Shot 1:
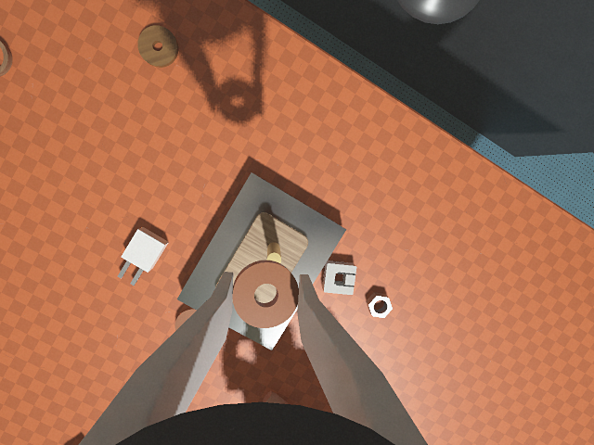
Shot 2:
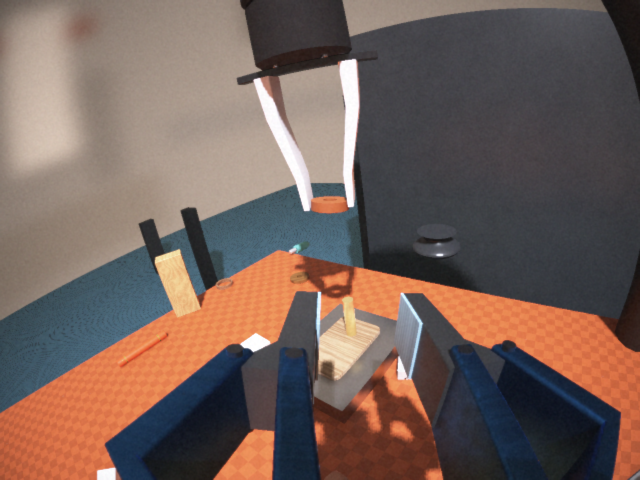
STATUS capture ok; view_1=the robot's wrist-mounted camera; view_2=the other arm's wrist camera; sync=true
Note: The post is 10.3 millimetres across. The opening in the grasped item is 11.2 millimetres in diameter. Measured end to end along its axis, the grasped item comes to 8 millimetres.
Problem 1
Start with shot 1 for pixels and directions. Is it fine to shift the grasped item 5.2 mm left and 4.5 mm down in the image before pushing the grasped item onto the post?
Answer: Not yet. That move goes the wrong way. Swing the grasped item's rear end 6° left and 4° down in the image, pivoting on its leading end. Move the grasped item 5.2 mm right and 4.5 mm down in the image. Then push it straight on.
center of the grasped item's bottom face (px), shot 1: (264, 291)
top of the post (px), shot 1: (274, 259)
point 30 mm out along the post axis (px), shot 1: (274, 270)
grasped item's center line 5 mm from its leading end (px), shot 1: (265, 294)
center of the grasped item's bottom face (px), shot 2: (330, 209)
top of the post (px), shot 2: (347, 299)
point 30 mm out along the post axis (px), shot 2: (344, 271)
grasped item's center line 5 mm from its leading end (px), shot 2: (330, 203)
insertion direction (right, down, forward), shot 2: [0.15, 0.91, 0.38]
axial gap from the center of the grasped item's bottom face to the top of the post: 85.8 mm
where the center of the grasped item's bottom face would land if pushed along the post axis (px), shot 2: (342, 297)
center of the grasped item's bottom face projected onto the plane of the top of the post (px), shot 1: (266, 253)
